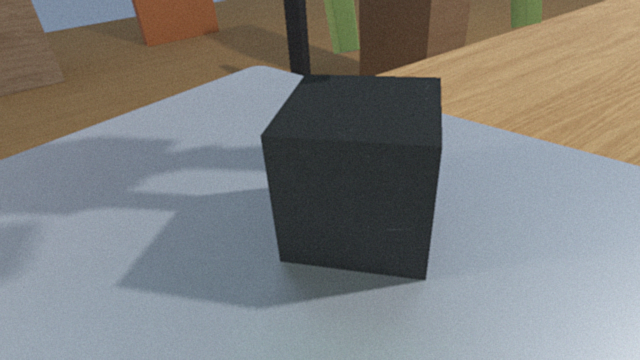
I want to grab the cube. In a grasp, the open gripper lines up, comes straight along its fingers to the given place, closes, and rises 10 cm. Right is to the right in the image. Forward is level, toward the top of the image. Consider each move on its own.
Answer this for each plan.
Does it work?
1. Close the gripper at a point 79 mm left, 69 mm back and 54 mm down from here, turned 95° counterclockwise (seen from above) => No
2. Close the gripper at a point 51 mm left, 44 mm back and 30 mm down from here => No
